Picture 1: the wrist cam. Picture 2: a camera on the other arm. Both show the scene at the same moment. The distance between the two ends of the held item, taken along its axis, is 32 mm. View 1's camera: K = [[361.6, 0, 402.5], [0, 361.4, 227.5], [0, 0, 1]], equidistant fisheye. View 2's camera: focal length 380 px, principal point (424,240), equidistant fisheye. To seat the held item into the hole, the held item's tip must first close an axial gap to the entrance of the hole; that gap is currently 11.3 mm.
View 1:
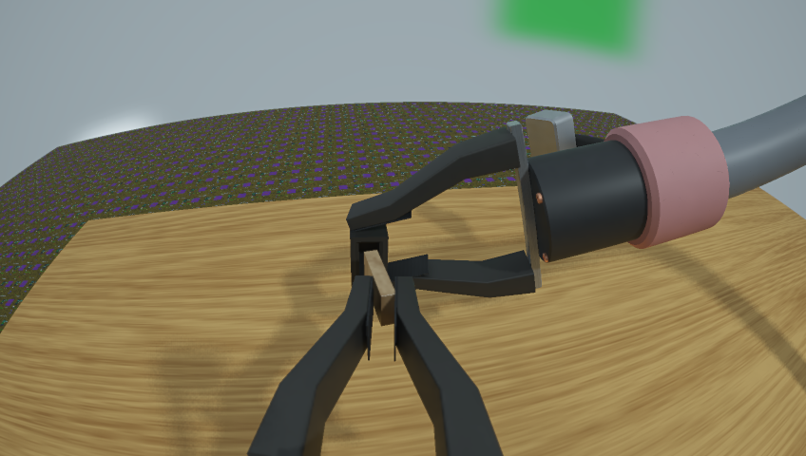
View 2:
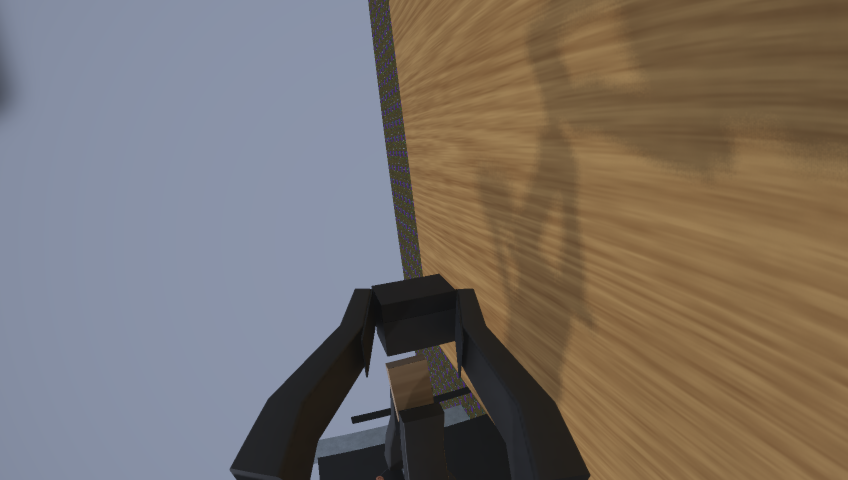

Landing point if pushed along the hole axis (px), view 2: (403,340)
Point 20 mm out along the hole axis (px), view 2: (419,373)
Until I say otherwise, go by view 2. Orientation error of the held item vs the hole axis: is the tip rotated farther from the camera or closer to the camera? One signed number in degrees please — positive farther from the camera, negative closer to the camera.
+9
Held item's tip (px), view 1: (370,265)
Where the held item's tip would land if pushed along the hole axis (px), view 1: (369,253)
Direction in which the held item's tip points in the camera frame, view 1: [-0.30, -0.50, 0.81]
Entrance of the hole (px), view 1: (369,262)
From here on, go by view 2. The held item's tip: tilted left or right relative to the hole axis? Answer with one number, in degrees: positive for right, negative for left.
-5
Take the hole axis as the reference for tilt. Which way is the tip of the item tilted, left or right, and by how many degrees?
Left, 5 degrees
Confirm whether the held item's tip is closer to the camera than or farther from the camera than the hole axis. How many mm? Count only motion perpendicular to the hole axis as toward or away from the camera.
Closer, 1.5 mm
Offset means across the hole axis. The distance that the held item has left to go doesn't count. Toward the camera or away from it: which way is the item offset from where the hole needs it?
Toward
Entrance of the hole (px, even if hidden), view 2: (416,337)
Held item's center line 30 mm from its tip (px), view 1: (386,306)
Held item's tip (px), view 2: (405,361)
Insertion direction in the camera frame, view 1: [-0.13, -0.48, 0.87]
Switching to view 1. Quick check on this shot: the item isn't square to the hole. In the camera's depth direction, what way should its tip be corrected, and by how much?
Away from the camera, 3°
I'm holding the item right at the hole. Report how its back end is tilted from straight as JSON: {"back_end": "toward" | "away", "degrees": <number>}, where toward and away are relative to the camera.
{"back_end": "away", "degrees": 3}
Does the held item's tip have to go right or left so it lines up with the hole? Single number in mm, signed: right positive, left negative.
-0.6
